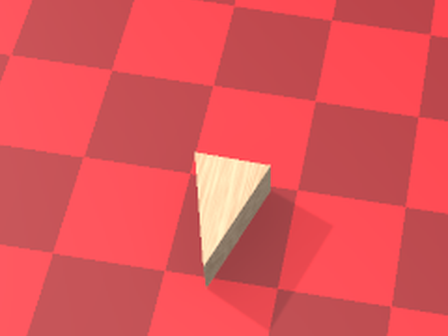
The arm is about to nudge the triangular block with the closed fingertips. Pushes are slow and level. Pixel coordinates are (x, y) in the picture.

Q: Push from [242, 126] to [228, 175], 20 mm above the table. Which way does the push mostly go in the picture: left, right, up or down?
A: down

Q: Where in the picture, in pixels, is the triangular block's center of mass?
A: [224, 205]

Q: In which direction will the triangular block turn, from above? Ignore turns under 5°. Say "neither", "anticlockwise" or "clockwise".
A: neither
